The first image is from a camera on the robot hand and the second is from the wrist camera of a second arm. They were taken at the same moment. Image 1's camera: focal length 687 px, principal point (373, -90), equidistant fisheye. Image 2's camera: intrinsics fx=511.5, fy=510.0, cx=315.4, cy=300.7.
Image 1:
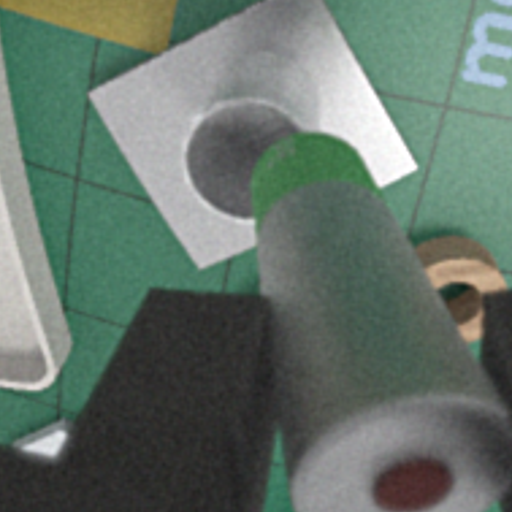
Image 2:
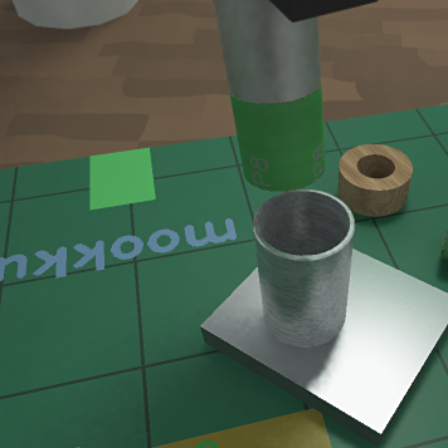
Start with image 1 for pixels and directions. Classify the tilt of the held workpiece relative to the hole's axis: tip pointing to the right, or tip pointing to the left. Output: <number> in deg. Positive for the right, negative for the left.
-8

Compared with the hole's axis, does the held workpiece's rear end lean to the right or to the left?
Right
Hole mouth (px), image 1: (247, 164)
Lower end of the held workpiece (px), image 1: (310, 185)
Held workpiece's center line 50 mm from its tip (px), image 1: (366, 357)
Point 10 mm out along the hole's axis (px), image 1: (241, 185)
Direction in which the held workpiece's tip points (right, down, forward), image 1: [-0.20, -0.02, 0.98]
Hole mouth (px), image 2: (304, 221)
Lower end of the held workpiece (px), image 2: (284, 169)
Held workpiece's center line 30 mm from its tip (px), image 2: (270, 46)
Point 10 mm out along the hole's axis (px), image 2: (303, 191)
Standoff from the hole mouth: 7.8 mm
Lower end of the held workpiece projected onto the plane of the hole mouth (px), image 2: (285, 193)
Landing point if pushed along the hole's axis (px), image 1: (311, 169)

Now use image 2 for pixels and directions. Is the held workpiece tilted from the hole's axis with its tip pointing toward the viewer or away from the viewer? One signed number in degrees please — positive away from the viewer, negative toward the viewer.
-8

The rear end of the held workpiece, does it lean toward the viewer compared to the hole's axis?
No

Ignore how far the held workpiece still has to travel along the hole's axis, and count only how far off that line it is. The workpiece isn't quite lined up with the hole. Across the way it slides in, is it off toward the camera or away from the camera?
away

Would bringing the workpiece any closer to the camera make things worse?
No
